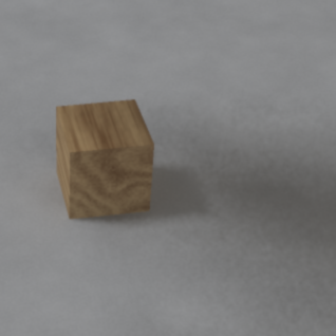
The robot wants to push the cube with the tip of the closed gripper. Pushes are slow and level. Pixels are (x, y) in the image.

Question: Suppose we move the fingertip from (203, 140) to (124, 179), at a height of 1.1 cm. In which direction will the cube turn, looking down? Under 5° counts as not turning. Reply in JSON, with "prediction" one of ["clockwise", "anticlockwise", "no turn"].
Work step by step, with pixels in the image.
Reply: In the image, it goes mostly left.
The center of mass is at (102, 158). Projected to the push's height, it's at (102, 164).
The push's line passes below the center of mass.
Pushing left, below the center of mass, turns it clockwise.
Answer: {"prediction": "clockwise"}
